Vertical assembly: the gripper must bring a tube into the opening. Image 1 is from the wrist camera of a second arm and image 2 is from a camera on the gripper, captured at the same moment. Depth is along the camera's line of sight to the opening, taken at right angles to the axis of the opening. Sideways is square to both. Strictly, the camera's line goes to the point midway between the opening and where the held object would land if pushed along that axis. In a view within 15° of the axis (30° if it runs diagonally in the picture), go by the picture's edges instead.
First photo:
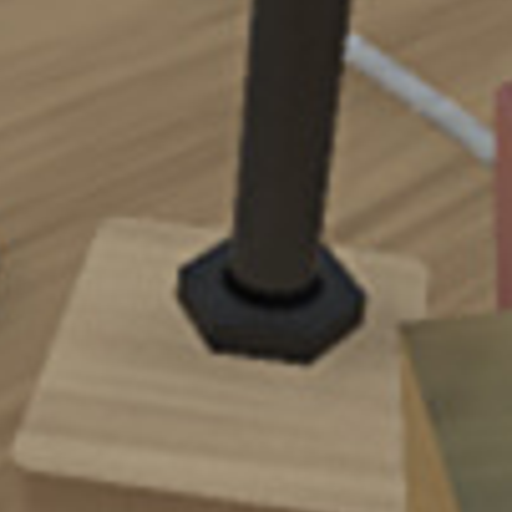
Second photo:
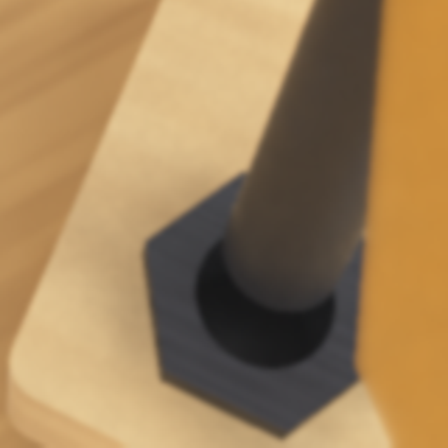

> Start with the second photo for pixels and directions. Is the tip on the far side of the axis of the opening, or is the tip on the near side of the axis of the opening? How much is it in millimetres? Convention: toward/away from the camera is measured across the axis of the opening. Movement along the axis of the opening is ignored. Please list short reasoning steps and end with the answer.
The second photo: tip at (282, 252), opening at (264, 296)
The first photo: tip at (273, 262), opening at (272, 281)
Let g be the gap along the axis, d the offset away from the second photo's camera, and s the offset to the right in the second photo
s ≈ -0.4 mm
In the second photo it looks 3.8 mm out along the axis: 0.26 g + 0.97 d = 3.8
In the first photo it looks 2.1 mm out along the axis: 0.83 g - 0.55 d + 0.09 s = 2.1
Solving: g = 4.4 mm, d = 2.7 mm
So: far side, 2.7 mm

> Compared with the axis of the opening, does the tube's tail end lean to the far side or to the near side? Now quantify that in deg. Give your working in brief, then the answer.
If it were straight, the tube would be seen about 16° from end-on
It's seen about 23° from end-on
Its tail end leans 23 - 16 = 7° to the far side, so its tip points to the near side
So: far side, 7 degrees
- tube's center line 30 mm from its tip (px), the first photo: (298, 30)
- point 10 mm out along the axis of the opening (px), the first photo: (280, 205)
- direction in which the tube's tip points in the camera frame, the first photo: [-0.07, 0.78, 0.62]
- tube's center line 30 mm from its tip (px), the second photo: (351, 99)
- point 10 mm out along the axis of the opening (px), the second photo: (280, 267)
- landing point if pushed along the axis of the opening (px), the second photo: (275, 266)
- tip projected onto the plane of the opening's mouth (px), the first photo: (270, 295)

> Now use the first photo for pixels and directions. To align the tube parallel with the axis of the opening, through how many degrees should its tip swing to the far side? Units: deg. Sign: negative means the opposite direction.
-7

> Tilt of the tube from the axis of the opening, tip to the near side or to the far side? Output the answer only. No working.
far side

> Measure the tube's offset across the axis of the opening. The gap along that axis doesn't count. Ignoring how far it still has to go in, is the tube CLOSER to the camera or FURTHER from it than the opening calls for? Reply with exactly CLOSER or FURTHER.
CLOSER

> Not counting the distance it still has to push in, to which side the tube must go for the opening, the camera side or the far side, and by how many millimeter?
To the far side, 2.8 mm.
